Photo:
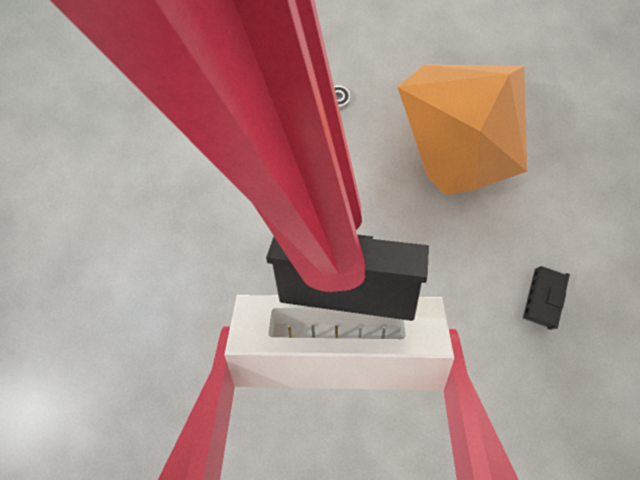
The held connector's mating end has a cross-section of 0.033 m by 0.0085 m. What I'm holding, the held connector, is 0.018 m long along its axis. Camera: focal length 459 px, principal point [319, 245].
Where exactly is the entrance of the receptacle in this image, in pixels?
[336, 322]
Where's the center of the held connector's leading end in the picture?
[347, 298]
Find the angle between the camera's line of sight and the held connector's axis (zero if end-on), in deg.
35.3°
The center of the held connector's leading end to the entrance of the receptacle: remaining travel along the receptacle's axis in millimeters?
6.0 mm
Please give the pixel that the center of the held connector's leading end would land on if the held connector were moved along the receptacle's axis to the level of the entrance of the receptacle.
[347, 313]
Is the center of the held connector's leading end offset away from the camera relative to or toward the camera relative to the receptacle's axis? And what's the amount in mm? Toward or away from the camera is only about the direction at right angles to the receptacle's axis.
Away, 3.2 mm
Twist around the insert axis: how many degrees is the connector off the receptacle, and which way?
9.2°, clockwise
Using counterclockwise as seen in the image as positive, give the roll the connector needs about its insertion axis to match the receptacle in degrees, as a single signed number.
9.2
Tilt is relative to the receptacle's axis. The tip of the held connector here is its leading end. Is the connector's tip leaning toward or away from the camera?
It's leaning away from the camera.
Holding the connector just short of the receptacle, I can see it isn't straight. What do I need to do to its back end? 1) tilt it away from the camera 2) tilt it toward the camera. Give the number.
1
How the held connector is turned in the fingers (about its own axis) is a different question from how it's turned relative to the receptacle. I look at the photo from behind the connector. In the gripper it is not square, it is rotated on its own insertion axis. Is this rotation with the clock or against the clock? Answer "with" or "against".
with
